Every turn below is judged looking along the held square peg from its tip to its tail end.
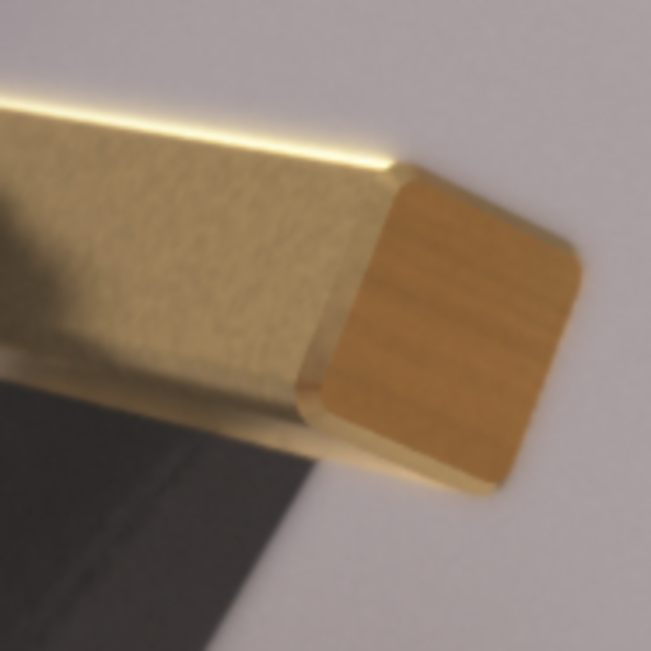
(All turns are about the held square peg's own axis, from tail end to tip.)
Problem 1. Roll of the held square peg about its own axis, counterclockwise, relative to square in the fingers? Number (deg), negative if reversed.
-22
